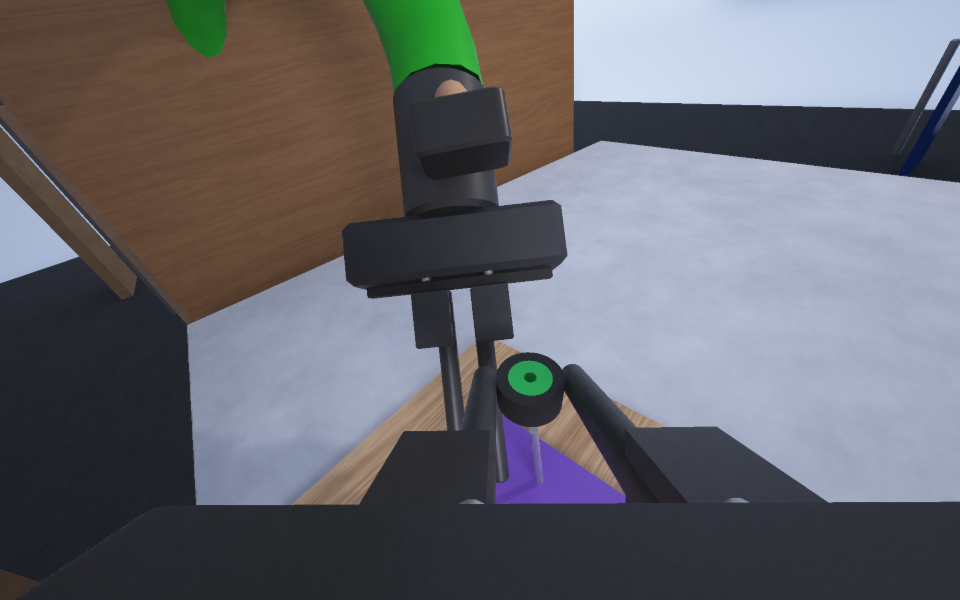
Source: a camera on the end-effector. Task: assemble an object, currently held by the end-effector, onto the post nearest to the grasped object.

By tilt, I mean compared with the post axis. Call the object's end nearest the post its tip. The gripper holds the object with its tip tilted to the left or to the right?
The tip is tilted to the left.
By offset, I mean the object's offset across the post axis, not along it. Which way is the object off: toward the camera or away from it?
Toward the camera, 3.3 mm.
